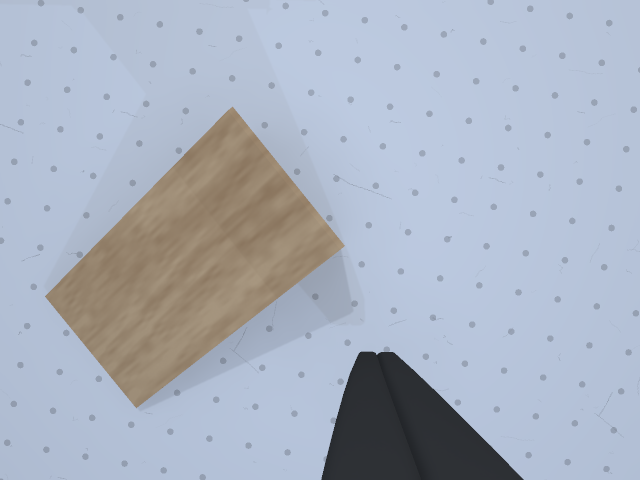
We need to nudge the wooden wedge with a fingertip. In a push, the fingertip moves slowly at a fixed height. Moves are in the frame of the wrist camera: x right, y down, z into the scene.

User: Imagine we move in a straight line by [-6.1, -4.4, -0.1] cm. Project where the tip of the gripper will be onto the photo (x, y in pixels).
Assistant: [215, 248]

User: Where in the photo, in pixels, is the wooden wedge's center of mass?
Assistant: [215, 247]

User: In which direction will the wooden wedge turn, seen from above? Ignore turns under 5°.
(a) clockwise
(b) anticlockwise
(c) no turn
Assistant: c

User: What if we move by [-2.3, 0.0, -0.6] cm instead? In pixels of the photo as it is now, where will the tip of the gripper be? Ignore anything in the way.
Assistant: [315, 369]
